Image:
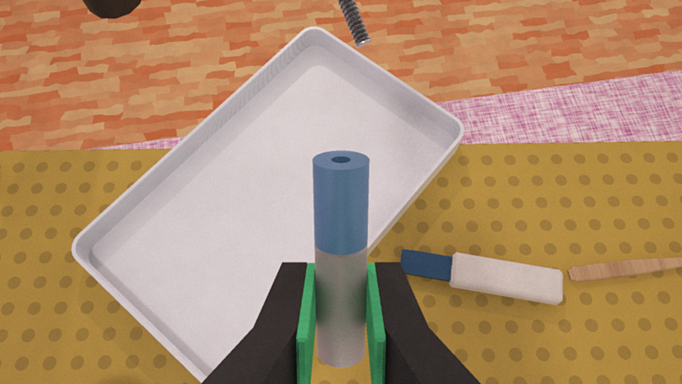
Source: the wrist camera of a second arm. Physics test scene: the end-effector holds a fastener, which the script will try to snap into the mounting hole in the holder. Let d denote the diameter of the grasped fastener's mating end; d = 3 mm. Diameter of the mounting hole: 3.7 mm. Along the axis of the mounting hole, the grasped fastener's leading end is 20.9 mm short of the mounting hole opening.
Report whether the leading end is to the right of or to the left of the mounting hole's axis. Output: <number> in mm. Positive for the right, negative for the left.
4

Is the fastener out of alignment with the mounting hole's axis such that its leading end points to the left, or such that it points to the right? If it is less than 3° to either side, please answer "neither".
right

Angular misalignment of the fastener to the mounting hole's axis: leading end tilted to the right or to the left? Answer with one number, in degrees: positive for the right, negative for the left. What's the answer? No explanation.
23

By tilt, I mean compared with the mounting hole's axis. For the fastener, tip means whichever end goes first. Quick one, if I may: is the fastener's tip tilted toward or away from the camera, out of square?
Toward

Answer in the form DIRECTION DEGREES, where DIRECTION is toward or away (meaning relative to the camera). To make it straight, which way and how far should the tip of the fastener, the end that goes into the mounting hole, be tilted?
away 17

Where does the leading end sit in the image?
(364, 44)

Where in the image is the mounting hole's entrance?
(340, 159)

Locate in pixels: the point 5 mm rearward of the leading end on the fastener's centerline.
(352, 16)

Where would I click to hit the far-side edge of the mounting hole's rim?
(341, 156)

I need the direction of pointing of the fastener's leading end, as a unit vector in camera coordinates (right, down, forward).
[0.39, 0.92, 0.09]

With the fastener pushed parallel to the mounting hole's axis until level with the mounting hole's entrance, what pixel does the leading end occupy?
(362, 159)

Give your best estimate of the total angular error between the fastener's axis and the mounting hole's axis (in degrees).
29

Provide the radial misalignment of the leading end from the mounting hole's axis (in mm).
4
